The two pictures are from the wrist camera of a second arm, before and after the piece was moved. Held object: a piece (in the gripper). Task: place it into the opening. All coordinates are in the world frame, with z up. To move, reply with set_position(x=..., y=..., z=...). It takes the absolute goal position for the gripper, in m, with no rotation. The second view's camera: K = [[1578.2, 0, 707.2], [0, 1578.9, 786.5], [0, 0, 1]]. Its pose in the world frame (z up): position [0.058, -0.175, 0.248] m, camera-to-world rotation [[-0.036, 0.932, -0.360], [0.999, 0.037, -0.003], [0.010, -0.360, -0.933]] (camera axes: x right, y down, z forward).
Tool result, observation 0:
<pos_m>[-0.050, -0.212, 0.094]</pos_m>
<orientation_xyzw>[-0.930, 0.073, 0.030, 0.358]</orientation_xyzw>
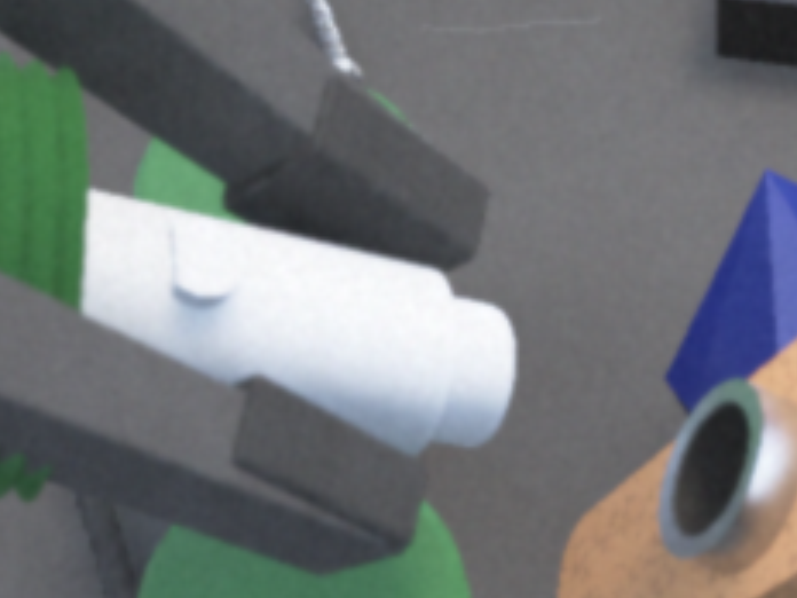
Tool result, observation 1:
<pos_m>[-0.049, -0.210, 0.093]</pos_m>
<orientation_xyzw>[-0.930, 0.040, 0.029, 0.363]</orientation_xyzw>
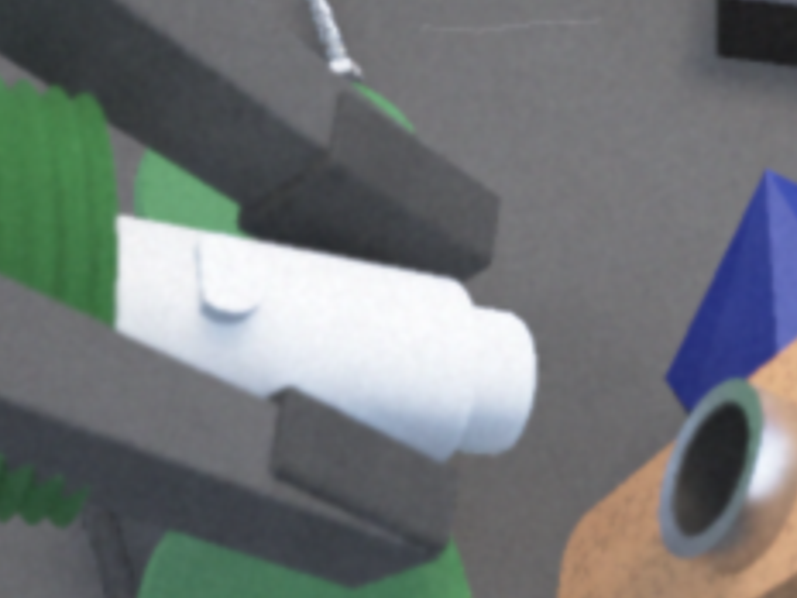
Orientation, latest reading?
[-0.930, 0.040, 0.029, 0.363]
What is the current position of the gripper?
[-0.049, -0.210, 0.093]
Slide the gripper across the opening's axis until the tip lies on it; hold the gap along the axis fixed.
set_position(x=-0.049, y=-0.210, z=0.093)
